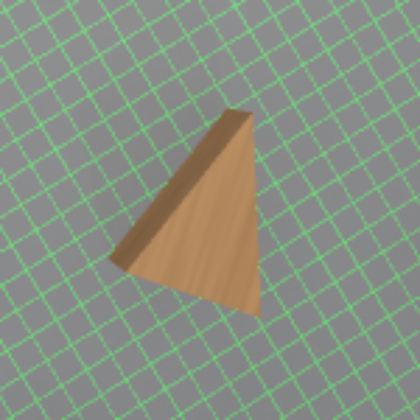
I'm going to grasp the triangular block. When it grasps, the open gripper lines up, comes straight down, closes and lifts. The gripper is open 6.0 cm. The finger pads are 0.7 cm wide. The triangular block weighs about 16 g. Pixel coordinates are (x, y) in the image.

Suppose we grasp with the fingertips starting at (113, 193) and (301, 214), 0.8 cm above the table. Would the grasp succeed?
Yes.
